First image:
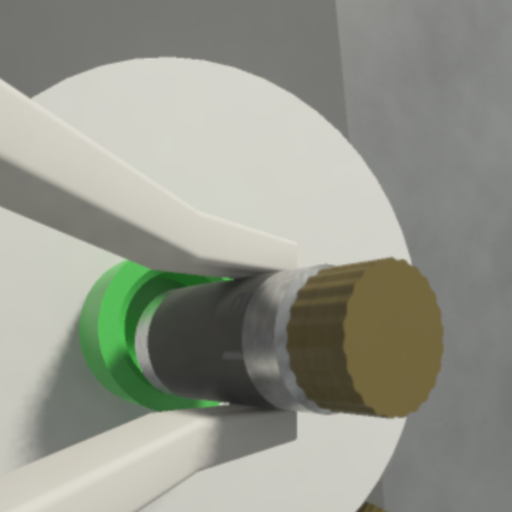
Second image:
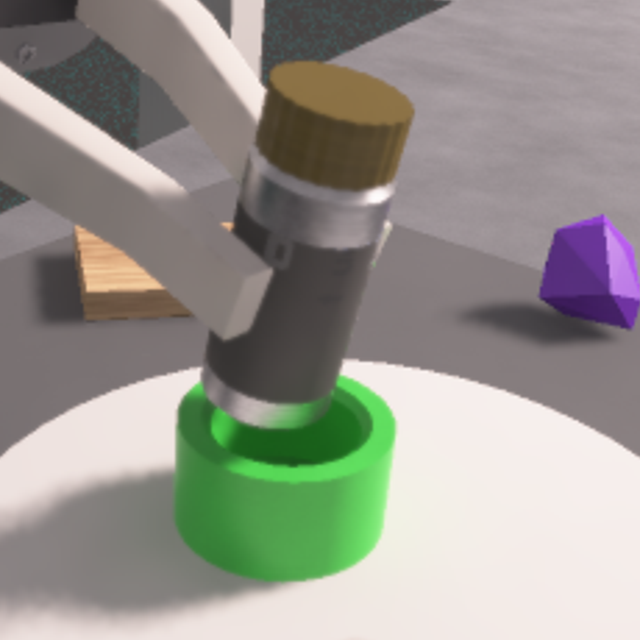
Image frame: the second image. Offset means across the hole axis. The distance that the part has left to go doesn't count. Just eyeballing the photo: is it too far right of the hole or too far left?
It's too far left.

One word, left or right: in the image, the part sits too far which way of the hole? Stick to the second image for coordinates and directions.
left

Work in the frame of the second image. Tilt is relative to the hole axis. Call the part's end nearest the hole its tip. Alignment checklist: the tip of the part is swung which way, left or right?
left

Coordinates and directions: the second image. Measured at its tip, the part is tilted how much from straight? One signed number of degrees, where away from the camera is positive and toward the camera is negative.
+6°

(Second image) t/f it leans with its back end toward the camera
true

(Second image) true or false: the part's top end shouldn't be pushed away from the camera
false
